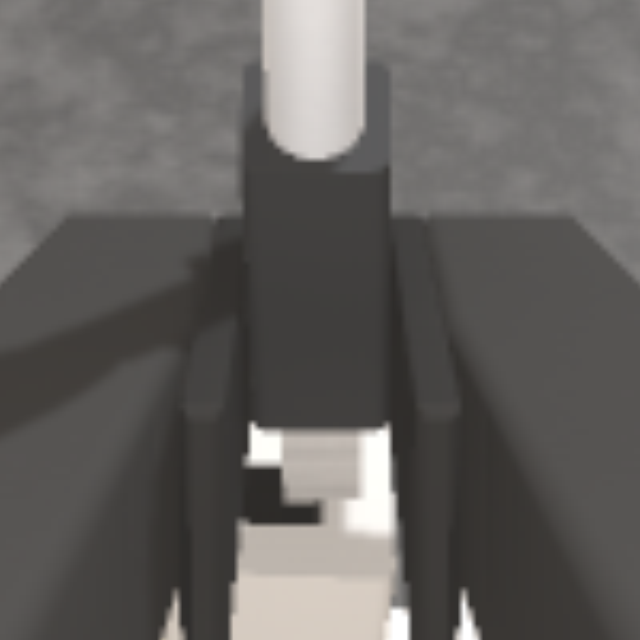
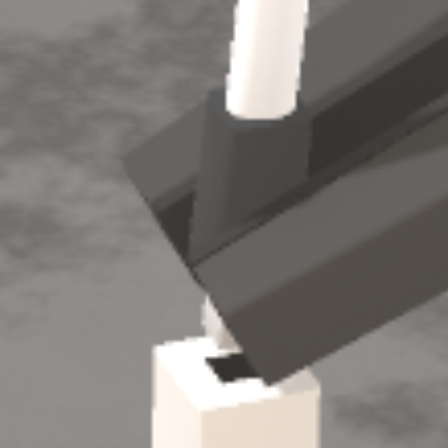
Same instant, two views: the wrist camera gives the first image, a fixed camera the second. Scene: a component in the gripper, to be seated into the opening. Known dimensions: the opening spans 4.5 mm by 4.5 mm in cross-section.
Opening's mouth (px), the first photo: (281, 494)
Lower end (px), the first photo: (323, 472)
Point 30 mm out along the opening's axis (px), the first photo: (320, 35)
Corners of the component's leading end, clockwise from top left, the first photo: (284, 444), (362, 443), (363, 501), (284, 502)
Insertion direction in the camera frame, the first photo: [-0.07, 0.76, 0.65]
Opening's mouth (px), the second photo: (236, 367)
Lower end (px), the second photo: (231, 335)
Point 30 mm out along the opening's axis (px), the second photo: (241, 77)
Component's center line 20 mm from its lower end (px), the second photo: (254, 151)
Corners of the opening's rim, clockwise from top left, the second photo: (204, 359), (249, 351), (267, 374), (222, 383)
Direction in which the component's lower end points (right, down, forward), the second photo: [-0.07, 0.88, 0.47]
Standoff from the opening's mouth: 2 mm
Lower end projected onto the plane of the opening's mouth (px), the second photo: (231, 355)
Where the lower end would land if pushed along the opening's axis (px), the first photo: (320, 500)

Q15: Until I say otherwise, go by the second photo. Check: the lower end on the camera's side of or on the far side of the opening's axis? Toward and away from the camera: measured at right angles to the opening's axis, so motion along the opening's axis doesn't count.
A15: Far side

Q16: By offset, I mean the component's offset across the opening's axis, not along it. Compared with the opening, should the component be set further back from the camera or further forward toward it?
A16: Further forward

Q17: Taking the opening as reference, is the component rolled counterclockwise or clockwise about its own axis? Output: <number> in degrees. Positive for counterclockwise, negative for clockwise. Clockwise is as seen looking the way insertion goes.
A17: -1

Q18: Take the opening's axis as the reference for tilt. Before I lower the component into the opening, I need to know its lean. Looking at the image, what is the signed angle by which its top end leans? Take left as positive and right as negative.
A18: -5°

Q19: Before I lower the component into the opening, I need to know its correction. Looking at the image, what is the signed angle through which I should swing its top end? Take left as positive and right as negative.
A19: 5°

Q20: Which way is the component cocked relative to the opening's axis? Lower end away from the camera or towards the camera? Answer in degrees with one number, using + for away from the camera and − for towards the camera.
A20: 3

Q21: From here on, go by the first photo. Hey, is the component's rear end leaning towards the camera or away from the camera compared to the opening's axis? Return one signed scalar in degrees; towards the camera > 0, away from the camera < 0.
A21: 4

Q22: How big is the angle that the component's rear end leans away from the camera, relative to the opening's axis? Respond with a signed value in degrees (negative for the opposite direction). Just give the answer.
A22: -4

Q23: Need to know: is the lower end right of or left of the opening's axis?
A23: Right

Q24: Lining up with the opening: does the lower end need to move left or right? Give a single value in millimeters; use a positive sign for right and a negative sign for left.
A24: -2
